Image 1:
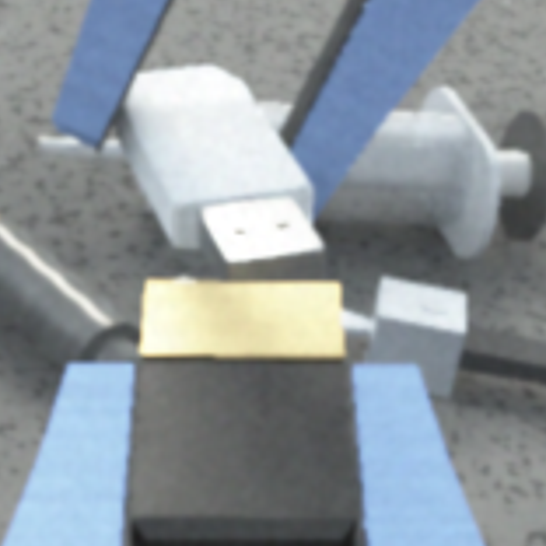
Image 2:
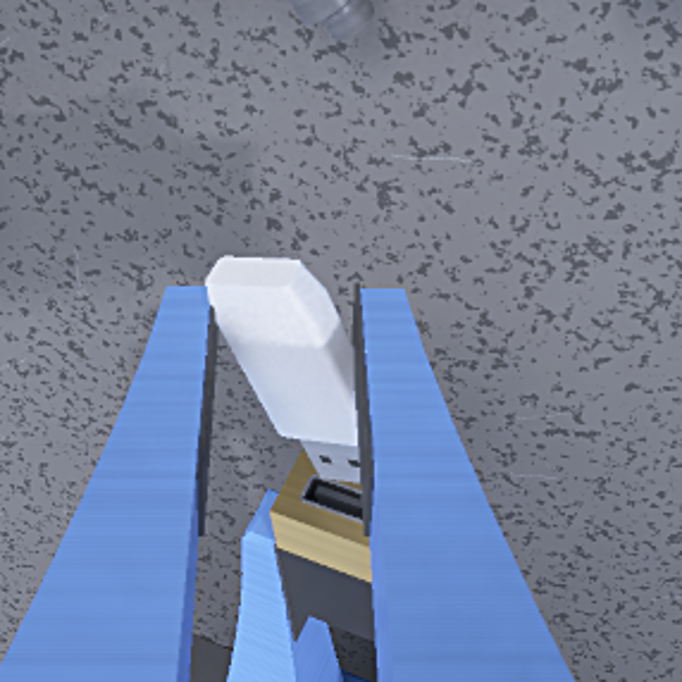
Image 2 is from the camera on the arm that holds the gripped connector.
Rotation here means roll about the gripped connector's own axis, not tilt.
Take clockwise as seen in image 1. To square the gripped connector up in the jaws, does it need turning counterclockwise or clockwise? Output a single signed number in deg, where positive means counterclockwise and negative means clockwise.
-26

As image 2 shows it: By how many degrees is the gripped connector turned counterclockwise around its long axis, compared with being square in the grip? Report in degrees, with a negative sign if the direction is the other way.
-26
